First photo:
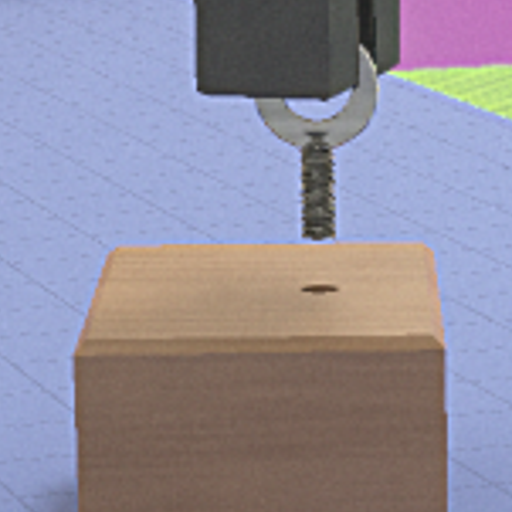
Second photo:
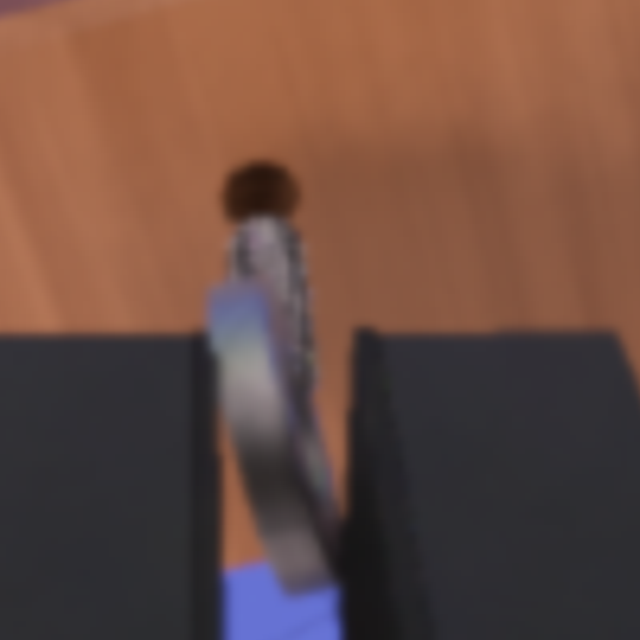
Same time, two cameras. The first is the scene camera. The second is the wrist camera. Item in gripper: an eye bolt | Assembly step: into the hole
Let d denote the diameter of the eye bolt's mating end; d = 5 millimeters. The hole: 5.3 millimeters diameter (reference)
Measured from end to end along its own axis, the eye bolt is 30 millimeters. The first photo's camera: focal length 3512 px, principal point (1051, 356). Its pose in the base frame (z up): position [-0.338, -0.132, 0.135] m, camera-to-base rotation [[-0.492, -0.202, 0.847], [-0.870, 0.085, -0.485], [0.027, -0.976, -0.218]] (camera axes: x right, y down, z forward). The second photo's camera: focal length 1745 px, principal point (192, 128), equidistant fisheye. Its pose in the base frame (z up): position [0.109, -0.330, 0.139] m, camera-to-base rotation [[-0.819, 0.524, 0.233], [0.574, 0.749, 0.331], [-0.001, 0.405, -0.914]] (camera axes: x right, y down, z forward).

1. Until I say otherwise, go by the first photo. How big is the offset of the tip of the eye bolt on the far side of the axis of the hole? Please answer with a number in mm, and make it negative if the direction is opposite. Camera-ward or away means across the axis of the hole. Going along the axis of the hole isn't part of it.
0.0
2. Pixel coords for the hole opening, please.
(319, 288)
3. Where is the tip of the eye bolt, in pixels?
(318, 237)
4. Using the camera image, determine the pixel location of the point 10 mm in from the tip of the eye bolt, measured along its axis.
(317, 167)
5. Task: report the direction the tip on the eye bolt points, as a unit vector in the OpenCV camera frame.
[-0.03, 0.98, 0.22]
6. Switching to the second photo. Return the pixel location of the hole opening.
(261, 198)
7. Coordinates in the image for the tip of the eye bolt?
(265, 249)
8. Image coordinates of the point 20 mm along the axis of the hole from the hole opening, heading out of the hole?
(273, 352)
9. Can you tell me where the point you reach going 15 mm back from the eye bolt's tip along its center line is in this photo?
(275, 373)
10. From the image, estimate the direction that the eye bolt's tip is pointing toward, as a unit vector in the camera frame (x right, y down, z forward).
[0.00, -0.40, 0.92]
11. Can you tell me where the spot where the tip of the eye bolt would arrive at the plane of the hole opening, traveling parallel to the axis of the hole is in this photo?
(261, 198)
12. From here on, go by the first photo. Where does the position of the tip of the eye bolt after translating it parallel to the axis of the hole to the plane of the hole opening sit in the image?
(319, 288)
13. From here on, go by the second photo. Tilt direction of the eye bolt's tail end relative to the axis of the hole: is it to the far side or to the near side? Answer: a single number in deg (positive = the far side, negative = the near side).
0
